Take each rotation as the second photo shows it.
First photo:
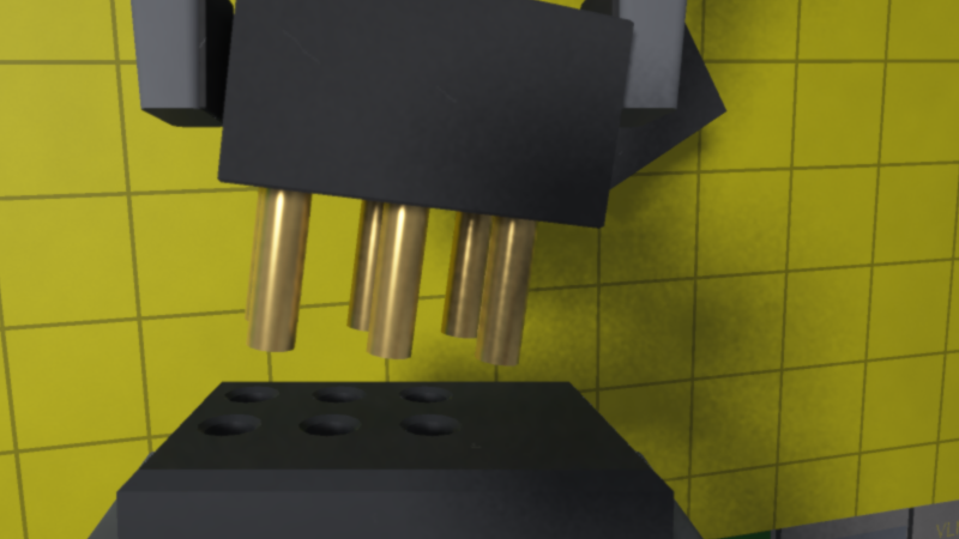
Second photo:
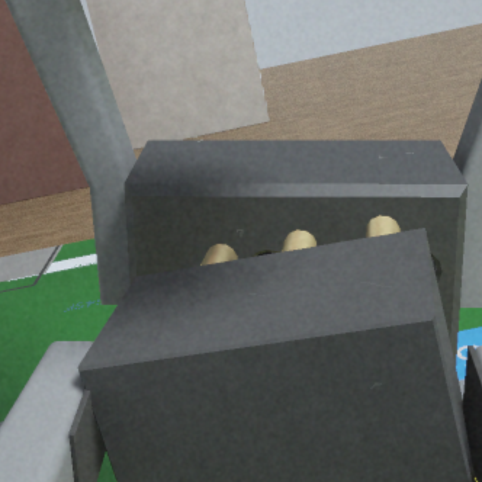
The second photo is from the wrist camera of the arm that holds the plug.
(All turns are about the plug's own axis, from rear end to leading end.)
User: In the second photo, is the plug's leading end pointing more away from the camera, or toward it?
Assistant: away
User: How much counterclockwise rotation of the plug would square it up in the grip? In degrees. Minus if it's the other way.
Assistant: -14
